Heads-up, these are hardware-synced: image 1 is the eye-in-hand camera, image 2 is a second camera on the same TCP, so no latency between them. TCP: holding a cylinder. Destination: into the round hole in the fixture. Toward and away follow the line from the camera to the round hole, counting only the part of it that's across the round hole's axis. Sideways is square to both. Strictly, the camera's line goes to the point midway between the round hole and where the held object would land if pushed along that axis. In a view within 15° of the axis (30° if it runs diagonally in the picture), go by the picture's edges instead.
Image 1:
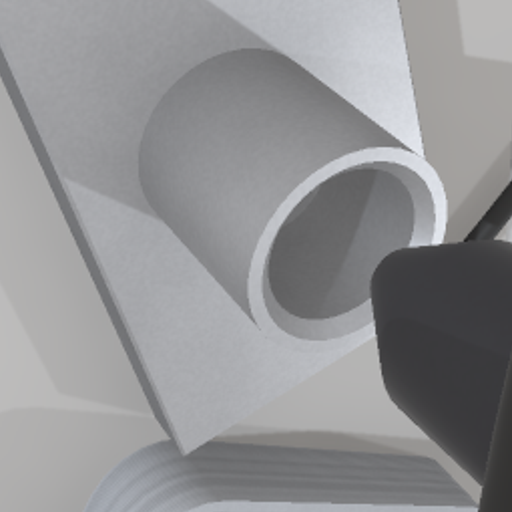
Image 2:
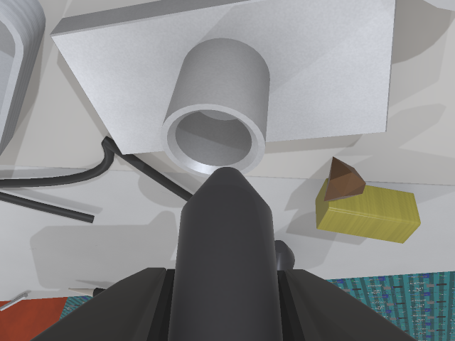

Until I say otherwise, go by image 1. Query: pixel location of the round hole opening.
(352, 253)
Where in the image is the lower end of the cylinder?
(398, 278)
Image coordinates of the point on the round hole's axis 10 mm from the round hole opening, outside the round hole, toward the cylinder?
(396, 294)
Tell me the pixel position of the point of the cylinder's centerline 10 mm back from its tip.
(448, 318)
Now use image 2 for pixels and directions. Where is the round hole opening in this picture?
(212, 145)
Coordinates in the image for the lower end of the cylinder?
(227, 177)
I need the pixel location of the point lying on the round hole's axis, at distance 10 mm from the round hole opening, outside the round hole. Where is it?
(207, 171)
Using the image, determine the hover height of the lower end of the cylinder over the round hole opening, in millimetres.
14
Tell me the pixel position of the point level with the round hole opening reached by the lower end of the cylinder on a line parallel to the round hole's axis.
(232, 140)
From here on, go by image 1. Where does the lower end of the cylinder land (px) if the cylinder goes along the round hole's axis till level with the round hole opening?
(336, 222)
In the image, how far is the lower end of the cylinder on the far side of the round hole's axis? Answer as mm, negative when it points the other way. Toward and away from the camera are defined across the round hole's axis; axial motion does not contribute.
-6
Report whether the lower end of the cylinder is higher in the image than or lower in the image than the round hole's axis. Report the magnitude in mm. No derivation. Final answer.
2 mm higher
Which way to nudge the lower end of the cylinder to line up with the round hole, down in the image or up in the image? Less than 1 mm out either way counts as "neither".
down
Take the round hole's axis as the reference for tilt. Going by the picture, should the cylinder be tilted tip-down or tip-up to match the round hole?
tip-up
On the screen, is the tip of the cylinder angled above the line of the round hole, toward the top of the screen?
No
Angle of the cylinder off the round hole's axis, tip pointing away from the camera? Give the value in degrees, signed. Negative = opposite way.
6
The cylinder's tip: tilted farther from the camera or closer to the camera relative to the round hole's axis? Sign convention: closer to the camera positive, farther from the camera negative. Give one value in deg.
-6
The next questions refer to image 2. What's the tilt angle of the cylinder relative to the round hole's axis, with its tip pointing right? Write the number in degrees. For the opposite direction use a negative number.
-6
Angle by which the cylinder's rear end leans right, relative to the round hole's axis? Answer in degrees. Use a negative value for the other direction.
6
